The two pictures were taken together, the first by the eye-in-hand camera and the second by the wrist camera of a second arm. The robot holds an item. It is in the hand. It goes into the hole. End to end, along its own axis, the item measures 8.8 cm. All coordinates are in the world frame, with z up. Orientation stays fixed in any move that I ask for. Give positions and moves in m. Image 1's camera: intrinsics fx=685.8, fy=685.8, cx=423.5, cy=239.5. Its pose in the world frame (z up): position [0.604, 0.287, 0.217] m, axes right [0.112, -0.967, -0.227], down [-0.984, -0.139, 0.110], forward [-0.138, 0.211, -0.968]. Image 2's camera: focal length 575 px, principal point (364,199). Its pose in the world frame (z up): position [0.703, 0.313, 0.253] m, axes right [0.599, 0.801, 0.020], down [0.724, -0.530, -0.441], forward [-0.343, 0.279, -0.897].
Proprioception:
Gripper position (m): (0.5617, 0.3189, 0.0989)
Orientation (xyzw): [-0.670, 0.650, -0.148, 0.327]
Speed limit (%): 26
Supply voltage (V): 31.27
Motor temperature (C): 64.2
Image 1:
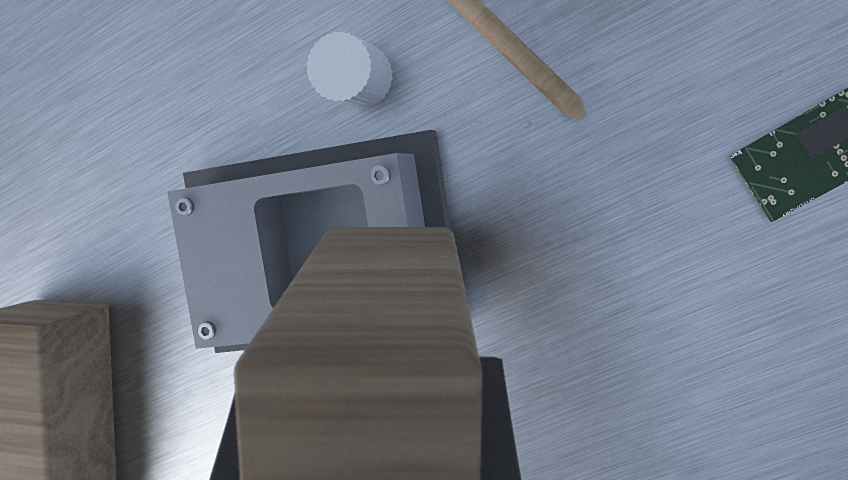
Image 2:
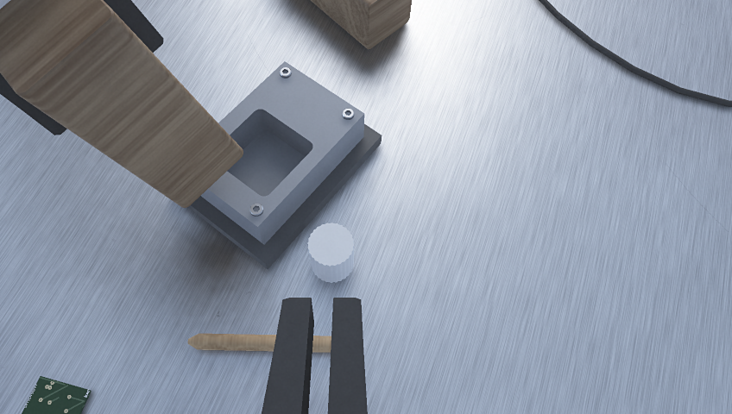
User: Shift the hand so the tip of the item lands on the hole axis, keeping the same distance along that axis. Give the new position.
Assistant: (0.5665, 0.3471, 0.0989)
